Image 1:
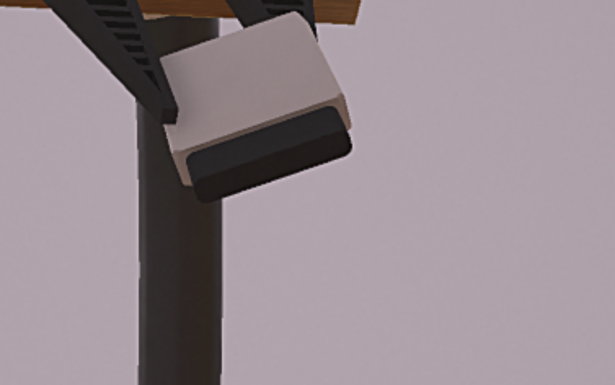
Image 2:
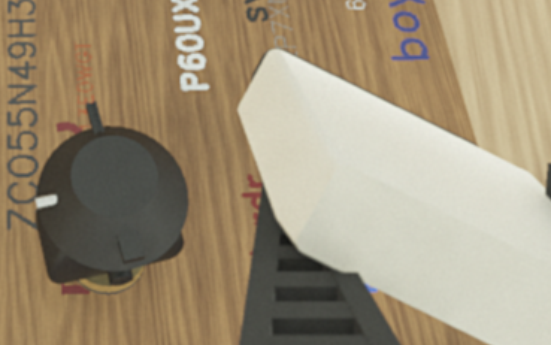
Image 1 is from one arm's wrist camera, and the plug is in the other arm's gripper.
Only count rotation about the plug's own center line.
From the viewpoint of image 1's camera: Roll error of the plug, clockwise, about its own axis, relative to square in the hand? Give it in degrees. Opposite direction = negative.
-26
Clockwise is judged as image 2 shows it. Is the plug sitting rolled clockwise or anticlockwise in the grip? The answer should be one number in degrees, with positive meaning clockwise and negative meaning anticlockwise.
26
